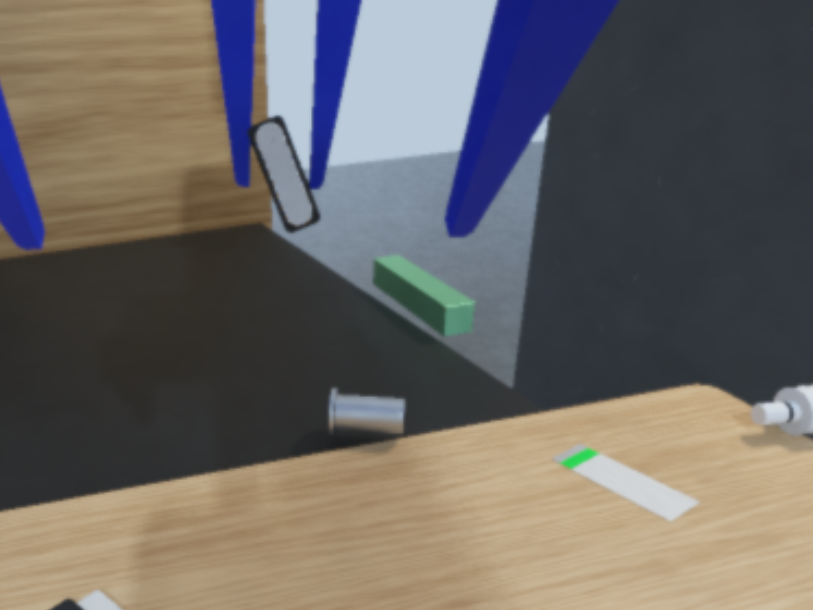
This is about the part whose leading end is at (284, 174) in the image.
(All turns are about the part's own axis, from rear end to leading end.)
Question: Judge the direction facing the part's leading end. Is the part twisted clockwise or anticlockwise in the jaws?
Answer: anticlockwise
